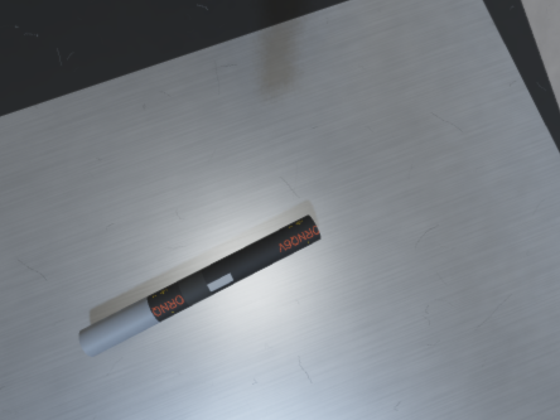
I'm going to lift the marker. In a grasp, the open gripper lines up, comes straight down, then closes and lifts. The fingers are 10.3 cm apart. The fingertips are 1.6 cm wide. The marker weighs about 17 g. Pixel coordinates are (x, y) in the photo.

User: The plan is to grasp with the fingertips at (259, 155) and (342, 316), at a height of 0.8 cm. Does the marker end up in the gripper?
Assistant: Yes.
